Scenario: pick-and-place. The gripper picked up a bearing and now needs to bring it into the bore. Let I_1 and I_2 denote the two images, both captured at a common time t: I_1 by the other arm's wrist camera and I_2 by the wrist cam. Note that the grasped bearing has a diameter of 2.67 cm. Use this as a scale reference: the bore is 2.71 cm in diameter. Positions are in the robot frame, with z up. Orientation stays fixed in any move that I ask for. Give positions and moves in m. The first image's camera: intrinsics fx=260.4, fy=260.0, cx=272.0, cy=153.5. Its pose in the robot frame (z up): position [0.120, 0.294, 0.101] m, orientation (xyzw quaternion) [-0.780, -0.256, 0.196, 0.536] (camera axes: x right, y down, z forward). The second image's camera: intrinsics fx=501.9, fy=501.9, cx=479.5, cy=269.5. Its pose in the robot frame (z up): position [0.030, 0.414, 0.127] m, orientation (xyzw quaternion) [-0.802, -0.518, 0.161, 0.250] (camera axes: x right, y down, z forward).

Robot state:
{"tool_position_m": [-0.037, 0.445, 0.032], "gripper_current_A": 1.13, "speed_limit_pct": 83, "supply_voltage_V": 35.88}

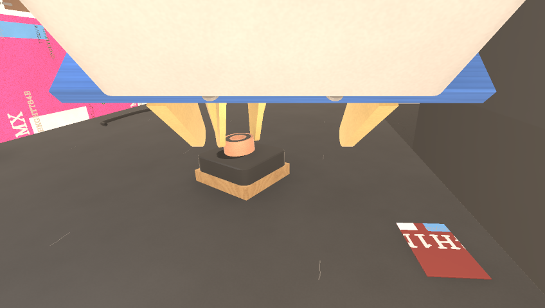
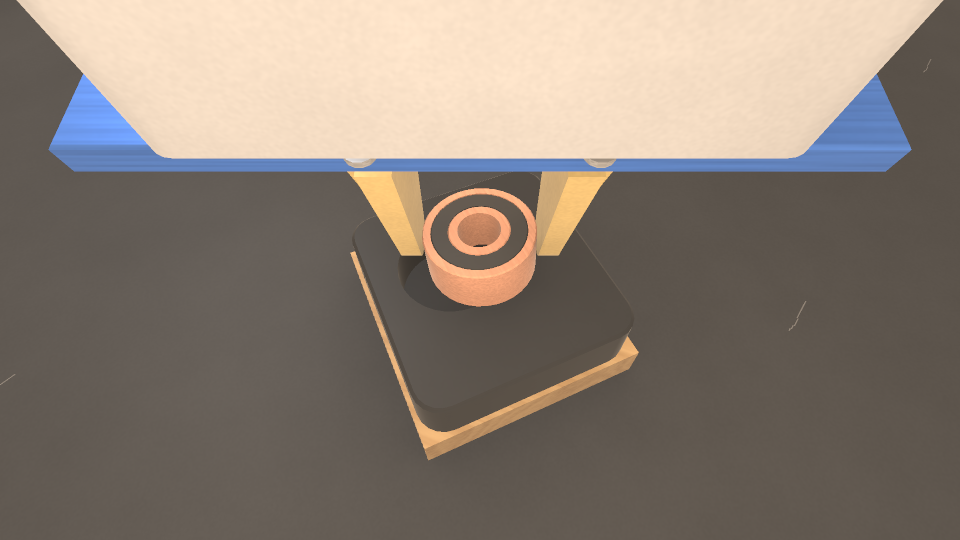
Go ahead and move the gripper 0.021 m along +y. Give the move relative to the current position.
[0.000, 0.021, 0.000]

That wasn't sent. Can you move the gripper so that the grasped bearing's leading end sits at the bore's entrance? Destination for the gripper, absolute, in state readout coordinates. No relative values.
[-0.040, 0.438, 0.031]
